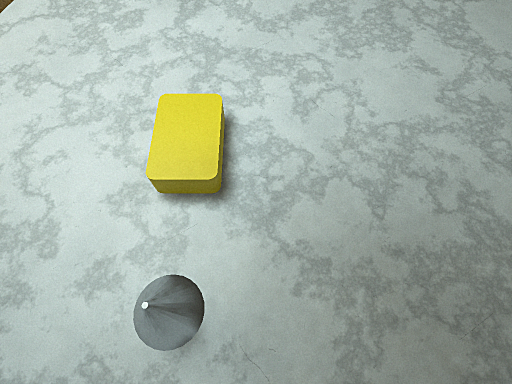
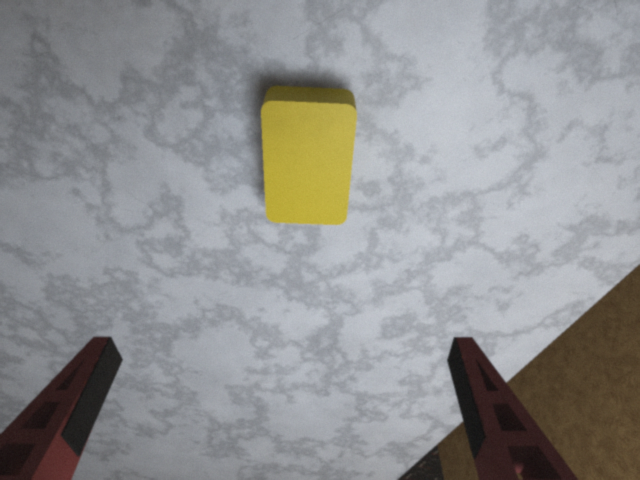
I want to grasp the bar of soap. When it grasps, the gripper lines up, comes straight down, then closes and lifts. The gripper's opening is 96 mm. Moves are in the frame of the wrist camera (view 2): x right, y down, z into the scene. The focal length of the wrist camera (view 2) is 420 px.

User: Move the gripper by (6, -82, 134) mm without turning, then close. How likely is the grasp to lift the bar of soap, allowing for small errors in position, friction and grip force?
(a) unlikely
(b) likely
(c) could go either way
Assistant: b

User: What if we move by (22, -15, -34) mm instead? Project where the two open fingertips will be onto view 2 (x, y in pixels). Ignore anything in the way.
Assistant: (141, 319) and (607, 319)

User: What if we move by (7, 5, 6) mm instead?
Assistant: (150, 361) and (467, 362)

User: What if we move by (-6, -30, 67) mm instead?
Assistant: (175, 243) and (389, 242)

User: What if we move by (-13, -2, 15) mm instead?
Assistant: (98, 329) and (394, 329)
